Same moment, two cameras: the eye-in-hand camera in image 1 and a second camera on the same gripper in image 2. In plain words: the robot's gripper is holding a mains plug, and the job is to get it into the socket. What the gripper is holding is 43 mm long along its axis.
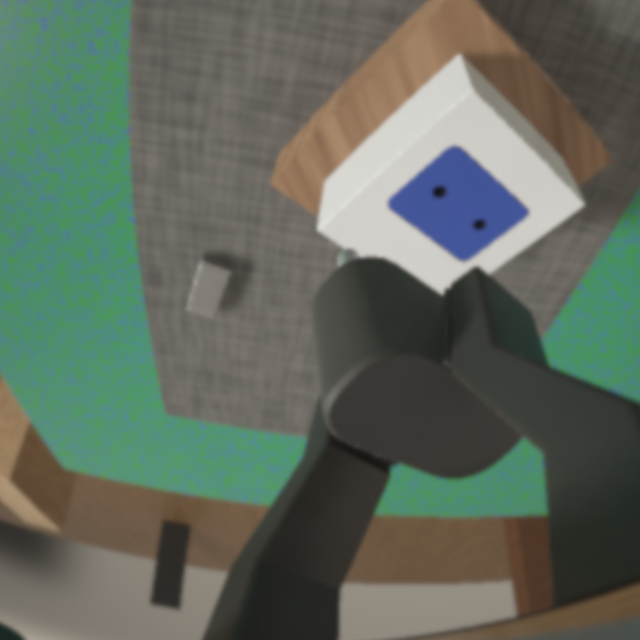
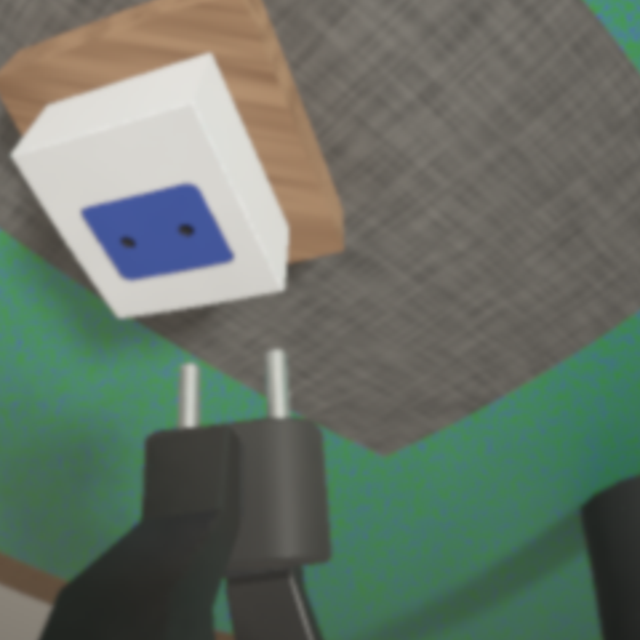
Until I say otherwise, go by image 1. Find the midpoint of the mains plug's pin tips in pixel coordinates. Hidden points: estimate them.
[382, 279]

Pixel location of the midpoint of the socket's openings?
[460, 208]

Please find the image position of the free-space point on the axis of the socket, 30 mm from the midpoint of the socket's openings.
[472, 274]

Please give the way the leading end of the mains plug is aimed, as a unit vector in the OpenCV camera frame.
[-0.25, -0.48, 0.84]

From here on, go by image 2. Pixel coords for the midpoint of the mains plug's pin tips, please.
[231, 360]

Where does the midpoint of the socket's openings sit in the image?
[156, 236]

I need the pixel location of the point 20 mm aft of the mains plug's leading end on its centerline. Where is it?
[232, 452]

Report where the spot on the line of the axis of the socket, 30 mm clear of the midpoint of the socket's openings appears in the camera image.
[130, 313]

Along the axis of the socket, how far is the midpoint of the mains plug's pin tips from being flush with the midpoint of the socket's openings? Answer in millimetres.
51 mm

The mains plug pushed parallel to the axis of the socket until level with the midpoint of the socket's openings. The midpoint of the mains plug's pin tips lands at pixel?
[255, 208]

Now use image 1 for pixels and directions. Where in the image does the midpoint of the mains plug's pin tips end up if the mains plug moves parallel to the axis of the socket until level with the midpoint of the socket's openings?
[383, 154]

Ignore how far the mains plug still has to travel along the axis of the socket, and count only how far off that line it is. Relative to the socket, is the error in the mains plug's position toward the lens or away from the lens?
Toward the lens

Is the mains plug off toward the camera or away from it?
toward

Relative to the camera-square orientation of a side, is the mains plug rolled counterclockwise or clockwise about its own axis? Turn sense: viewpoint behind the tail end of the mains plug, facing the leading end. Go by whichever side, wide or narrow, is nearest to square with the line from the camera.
Counterclockwise

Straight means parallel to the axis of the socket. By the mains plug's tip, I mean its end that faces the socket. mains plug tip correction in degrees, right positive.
12

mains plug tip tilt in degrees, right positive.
-12

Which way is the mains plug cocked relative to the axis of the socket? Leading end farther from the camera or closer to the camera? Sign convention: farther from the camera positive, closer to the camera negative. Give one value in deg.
12

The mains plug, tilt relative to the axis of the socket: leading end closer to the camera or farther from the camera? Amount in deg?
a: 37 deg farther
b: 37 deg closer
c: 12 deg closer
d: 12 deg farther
d

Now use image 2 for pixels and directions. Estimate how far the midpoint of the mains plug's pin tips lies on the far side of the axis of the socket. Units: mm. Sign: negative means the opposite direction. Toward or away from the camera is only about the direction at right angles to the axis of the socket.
-19

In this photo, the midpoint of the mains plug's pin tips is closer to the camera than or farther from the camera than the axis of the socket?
Closer

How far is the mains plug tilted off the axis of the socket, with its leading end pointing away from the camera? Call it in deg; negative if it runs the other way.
-13
